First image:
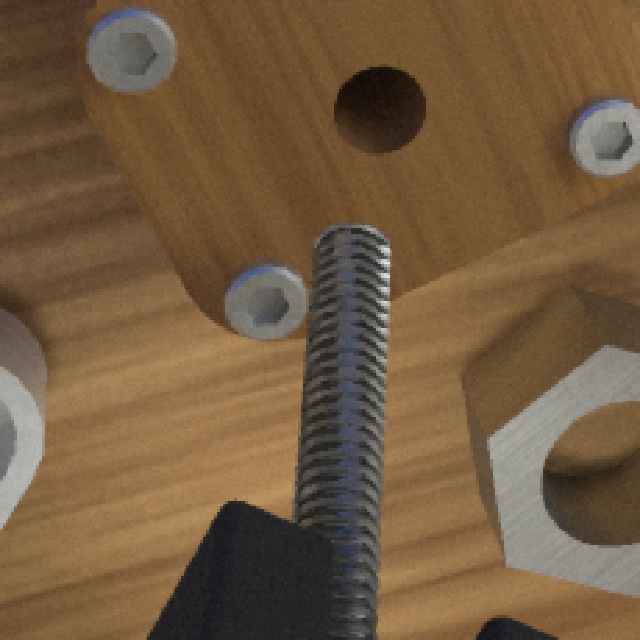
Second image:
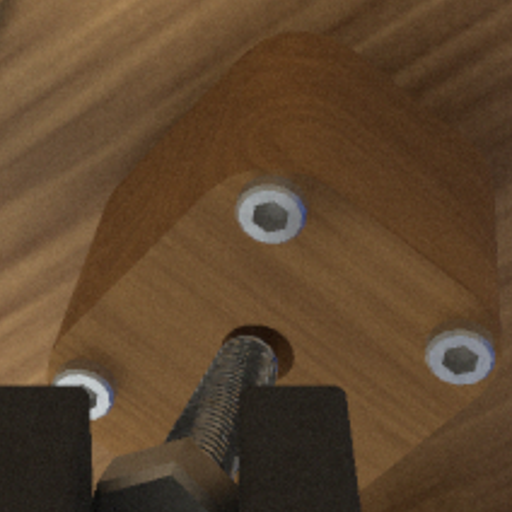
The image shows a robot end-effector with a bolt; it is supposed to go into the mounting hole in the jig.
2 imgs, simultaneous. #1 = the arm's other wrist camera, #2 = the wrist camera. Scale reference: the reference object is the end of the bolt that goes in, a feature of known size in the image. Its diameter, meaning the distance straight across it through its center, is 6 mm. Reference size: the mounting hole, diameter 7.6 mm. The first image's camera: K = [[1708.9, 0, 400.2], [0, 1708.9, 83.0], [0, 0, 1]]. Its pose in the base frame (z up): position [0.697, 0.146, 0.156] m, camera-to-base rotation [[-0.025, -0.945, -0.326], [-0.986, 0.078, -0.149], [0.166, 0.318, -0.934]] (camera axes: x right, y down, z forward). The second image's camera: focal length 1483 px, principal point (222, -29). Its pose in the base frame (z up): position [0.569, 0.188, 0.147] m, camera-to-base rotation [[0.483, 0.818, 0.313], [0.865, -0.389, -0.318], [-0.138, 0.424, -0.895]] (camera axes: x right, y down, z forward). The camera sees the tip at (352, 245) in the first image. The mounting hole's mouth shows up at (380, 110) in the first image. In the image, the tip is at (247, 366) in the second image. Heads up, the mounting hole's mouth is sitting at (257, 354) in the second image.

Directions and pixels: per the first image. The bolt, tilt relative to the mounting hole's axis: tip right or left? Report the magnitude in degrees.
17° right
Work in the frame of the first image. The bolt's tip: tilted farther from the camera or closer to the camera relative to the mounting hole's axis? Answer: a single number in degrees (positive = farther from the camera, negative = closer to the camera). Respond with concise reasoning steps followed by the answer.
Tip at (352, 245)
20 mm back along its center line: (339, 466)
If it were straight, that would be at (396, 372)
The difference has a component of 81.1 px farther from the camera
At about 13.31 px/mm, that's 81.1 / 13.31 = 6.1 mm
Its tail end leans asin(6.1 / 20) = 18° that way, so its tip points closer to the camera
Answer: -18
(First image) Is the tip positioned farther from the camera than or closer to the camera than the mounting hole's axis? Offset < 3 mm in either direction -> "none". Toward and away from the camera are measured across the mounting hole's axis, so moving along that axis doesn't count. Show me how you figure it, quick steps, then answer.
The first image: tip at (352, 245), mounting hole at (380, 110)
The second image: tip at (247, 366), mounting hole at (257, 354)
Let g be the gap along the axis, d the offset away from the first image's camera, and s the offset to the right in the first image
s ≈ -5.9 mm
In the first image it looks 8.4 mm out along the axis: 0.37 g + 0.93 d + 0.05 s = 8.4
In the second image it looks 1.2 mm out along the axis: 0.65 g - 0.44 d + 0.63 s = 1.2
Solving: g = 10.9 mm, d = 5.0 mm
Answer: Farther
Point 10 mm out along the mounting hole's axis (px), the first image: (400, 155)
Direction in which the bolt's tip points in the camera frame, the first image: [0.02, -0.66, 0.75]
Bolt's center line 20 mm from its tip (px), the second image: (213, 432)
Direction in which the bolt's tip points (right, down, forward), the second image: [0.15, 0.00, 0.99]
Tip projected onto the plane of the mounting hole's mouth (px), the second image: (260, 292)
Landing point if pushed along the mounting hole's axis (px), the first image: (333, 191)
